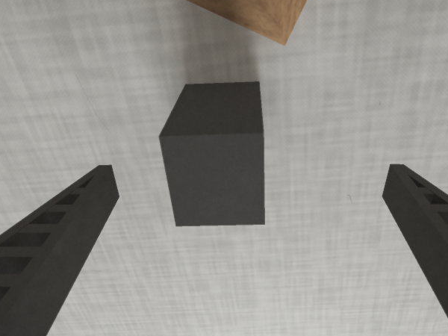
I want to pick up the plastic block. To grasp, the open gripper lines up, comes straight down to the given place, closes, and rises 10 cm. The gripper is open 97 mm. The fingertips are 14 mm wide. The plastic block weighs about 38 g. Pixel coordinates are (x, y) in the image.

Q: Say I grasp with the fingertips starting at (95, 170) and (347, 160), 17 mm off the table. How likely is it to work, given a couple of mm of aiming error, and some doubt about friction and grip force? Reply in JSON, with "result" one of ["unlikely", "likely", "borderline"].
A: {"result": "likely"}
